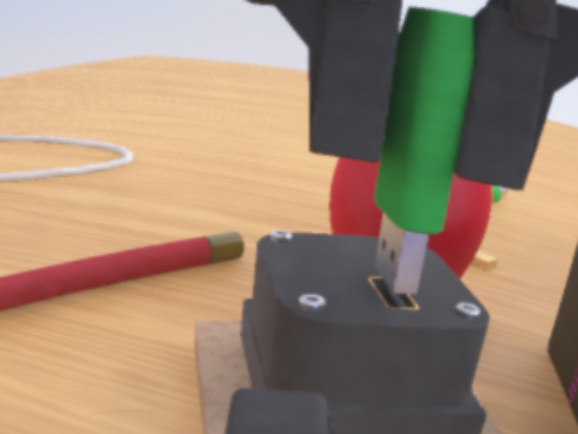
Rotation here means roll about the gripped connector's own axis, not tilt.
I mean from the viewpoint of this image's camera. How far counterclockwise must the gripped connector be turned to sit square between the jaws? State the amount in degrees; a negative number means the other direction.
-18
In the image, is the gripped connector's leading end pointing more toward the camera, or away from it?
away
